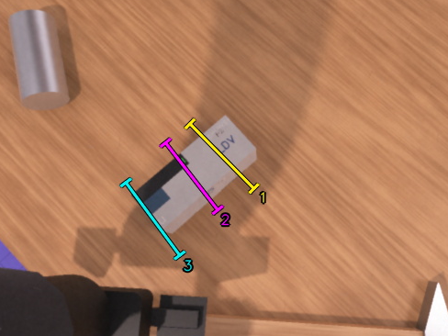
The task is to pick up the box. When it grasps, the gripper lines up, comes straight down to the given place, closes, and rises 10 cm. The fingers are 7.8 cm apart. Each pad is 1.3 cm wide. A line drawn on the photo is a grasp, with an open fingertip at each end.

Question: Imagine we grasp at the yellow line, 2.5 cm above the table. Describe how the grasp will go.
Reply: It's held firmly, and lifts cleanly.
